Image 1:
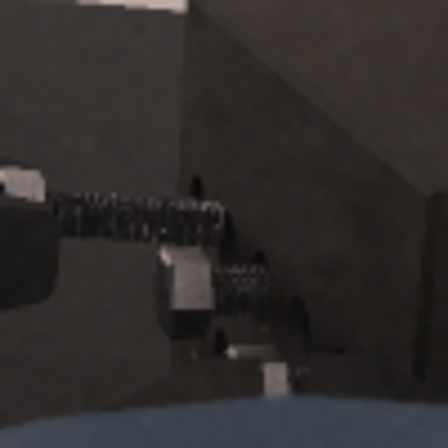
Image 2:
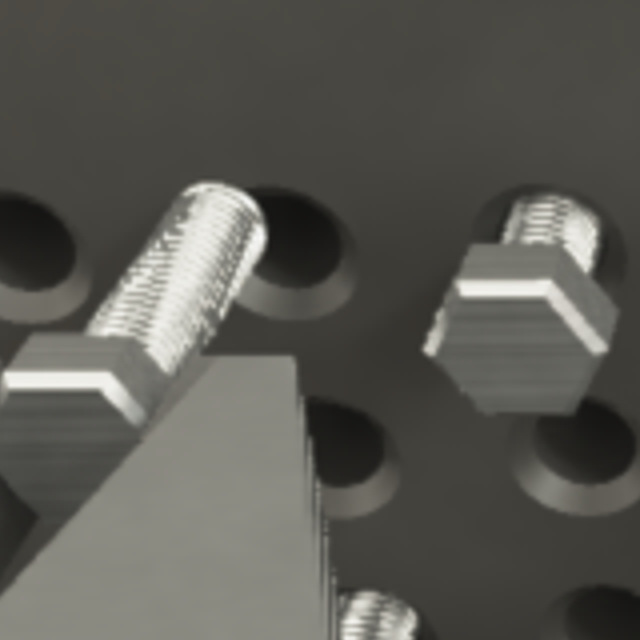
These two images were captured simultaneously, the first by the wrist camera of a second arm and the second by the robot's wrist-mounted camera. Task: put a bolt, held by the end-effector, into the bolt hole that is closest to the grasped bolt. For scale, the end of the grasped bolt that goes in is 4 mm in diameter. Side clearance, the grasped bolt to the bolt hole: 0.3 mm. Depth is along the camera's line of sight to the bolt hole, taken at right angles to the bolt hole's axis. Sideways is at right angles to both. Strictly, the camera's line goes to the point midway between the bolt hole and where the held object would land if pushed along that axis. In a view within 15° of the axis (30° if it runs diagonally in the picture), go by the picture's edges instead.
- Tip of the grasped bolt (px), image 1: (218, 223)
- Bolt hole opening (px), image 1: (226, 249)
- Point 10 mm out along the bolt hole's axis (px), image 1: (107, 251)
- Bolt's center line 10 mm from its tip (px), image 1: (100, 216)
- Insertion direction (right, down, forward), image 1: [0.96, -0.03, 0.28]
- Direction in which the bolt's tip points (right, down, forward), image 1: [0.95, 0.04, 0.30]
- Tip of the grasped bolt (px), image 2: (219, 225)
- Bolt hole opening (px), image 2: (281, 254)
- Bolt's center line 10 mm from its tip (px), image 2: (144, 342)
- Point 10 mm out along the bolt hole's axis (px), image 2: (215, 389)
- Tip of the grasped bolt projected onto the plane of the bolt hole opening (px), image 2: (221, 222)
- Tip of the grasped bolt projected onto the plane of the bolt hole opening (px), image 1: (221, 223)
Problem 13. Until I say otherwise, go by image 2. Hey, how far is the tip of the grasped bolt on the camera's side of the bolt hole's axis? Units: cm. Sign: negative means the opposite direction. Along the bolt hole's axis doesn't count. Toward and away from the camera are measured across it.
0.02
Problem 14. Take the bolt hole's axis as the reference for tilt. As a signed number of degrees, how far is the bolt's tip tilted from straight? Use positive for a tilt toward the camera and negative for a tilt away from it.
-4°
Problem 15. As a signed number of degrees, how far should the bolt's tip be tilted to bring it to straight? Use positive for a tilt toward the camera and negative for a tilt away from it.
+4°
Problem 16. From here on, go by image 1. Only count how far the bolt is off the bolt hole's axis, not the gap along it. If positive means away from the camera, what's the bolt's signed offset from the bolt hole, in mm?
+1.6 mm
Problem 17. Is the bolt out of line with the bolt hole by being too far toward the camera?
No
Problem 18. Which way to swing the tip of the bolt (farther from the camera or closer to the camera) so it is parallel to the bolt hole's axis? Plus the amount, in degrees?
1° closer
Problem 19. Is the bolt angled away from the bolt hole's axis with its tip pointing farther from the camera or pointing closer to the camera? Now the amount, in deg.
1° farther
